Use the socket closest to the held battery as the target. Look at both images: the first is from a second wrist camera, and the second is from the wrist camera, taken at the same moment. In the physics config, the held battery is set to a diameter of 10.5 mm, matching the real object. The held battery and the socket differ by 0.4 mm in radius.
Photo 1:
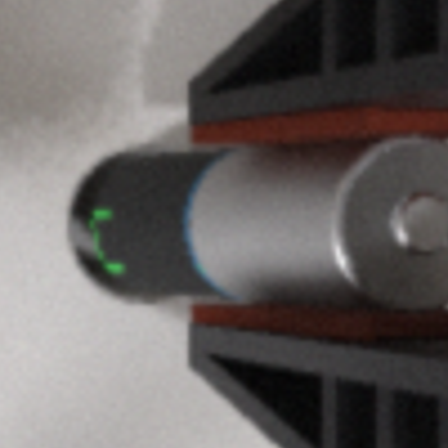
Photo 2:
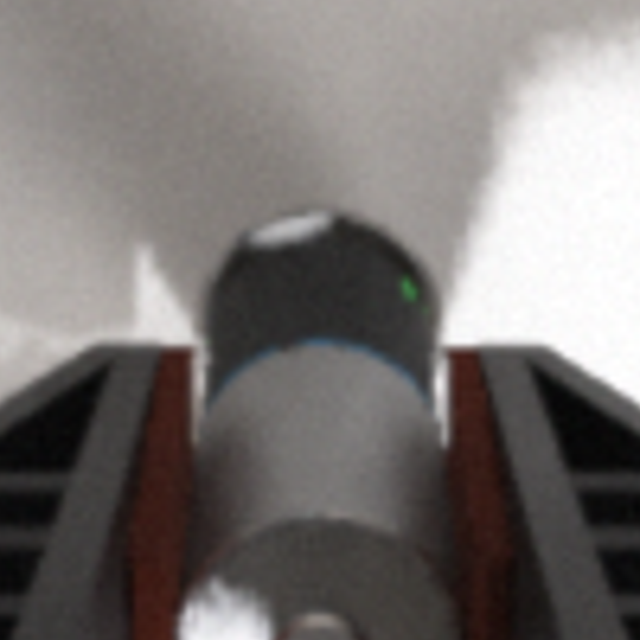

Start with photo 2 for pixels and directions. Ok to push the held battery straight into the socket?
Yes. It's lined up and straight, so push it straight in.
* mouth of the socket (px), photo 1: (143, 223)
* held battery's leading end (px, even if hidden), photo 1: (157, 223)
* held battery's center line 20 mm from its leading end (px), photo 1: (259, 223)
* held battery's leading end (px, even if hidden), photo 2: (319, 344)
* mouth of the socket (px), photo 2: (319, 331)
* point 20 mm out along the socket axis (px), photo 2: (319, 446)
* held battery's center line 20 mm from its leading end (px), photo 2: (319, 462)
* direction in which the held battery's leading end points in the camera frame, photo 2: [0.00, -0.21, 0.98]
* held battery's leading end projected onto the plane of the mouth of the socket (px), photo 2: (319, 329)
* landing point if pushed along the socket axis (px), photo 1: (145, 223)
